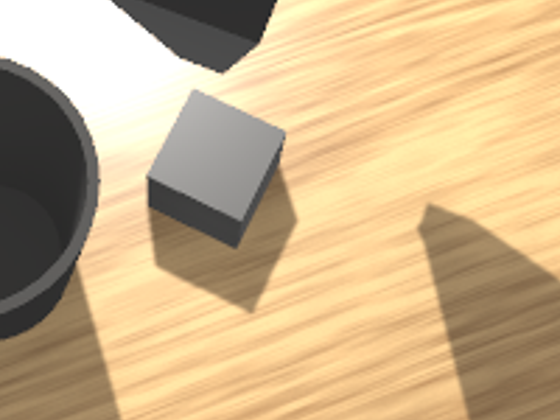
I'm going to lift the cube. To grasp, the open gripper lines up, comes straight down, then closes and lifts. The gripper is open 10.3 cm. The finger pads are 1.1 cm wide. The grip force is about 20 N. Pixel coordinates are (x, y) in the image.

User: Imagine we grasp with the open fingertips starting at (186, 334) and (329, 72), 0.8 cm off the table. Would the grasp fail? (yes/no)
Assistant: no
